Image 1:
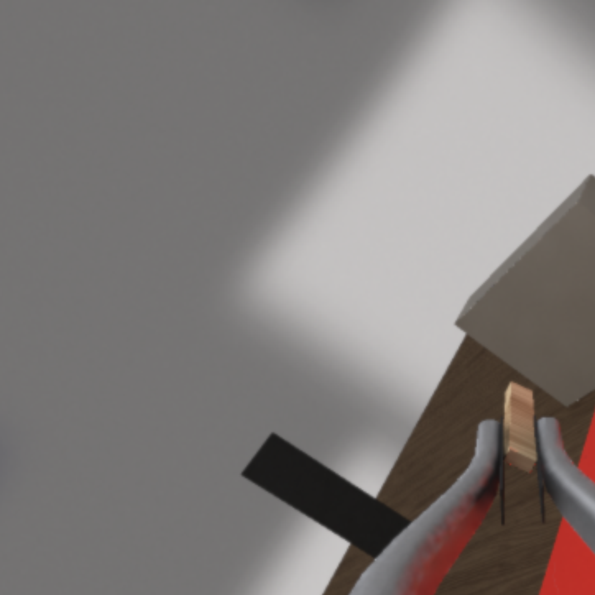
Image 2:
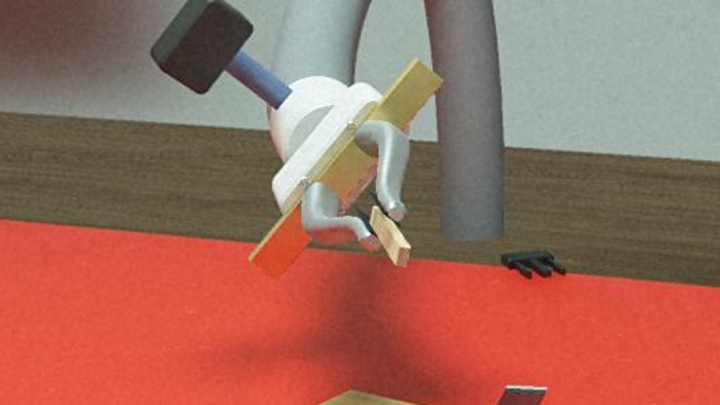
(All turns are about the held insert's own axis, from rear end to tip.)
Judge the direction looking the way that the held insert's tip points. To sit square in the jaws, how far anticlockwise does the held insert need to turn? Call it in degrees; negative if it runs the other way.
29
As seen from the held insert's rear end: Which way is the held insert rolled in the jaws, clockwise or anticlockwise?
clockwise
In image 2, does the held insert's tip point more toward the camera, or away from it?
toward
